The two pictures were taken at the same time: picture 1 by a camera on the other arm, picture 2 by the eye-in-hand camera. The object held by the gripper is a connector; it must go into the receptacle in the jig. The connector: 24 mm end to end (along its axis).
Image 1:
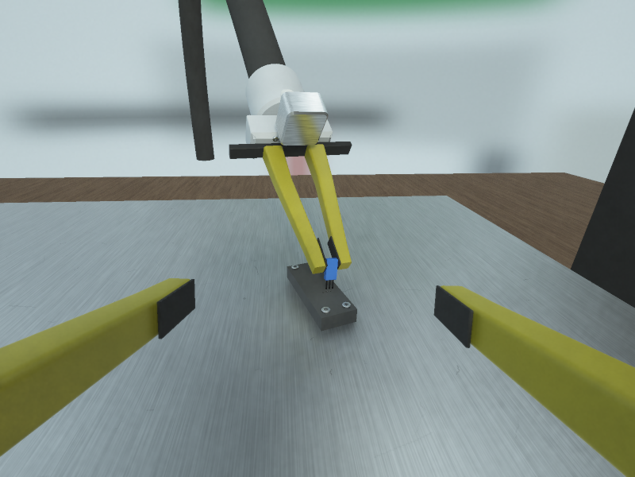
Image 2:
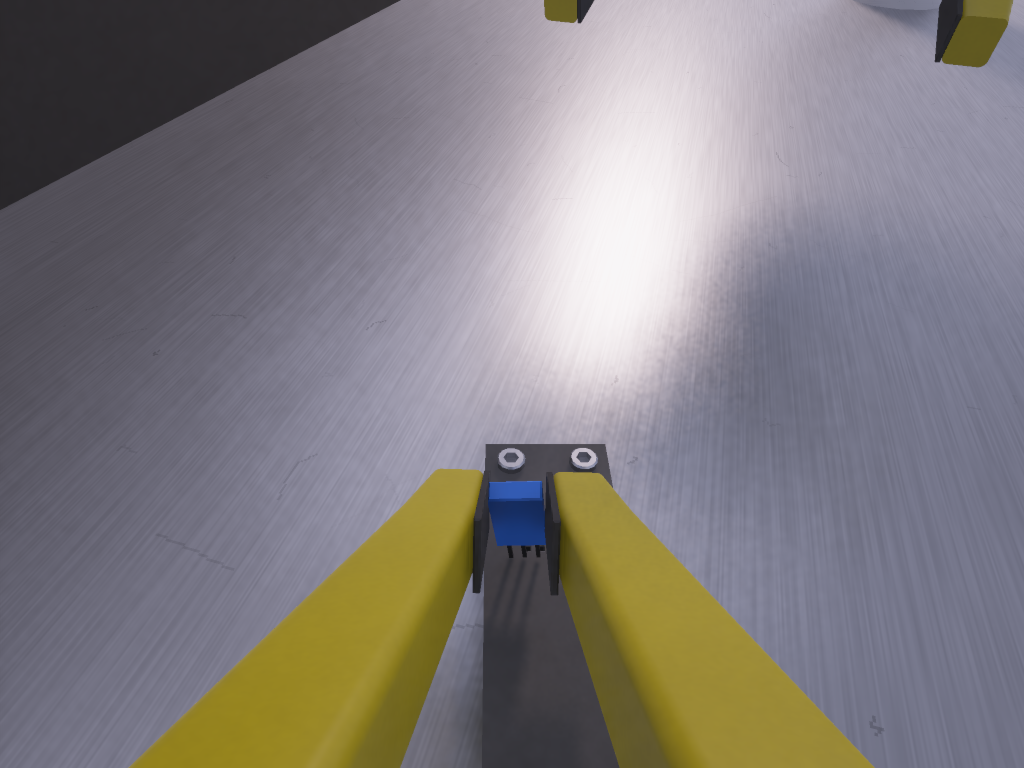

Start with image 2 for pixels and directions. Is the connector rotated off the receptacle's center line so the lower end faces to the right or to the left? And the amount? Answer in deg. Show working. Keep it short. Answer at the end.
Lower end at (524, 555)
20 mm back along its center line: (516, 501)
If it were straight, that would be at (528, 487)
The difference has a component of 11.0 px to the left
At about 6.11 px/mm, that's 11.0 / 6.11 = 1.8 mm
Its top leans asin(1.8 / 20) = 5° that way, so its lower end points to the right
Answer: right, 5°
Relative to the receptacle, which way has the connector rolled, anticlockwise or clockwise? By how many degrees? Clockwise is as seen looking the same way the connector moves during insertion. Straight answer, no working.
clockwise, 3°
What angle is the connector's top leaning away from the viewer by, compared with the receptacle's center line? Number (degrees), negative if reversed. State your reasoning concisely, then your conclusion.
If it were straight, the connector would be seen about 33° from end-on
It's seen about 25° from end-on
Its top leans 33 - 25 = 8° toward the viewer, so its lower end points away from the viewer
Answer: -8
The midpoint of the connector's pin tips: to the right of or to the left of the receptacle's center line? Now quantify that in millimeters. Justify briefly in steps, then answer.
Lower end at (524, 555), receptacle at (541, 548)
Gap along the axis ≈ 0.5 mm
Pushed straight in, it lands at (524, 557)
Its miss has a component of 15.8 px to the left
Scale that way ≈ 5.33 px/mm
Offset = 15.8 / 5.33 = 3.0 mm
Answer: left, 3.0 mm
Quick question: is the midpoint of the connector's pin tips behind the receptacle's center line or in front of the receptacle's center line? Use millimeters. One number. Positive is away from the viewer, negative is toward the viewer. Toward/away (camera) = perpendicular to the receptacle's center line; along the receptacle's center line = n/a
-2.3
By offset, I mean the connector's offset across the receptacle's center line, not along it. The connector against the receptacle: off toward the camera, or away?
toward the camera
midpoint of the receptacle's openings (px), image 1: (326, 291)
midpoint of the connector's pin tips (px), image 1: (329, 288)
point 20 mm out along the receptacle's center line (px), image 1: (327, 267)
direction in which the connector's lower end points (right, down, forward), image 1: [-0.06, 0.97, 0.25]
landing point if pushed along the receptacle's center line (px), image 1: (329, 289)
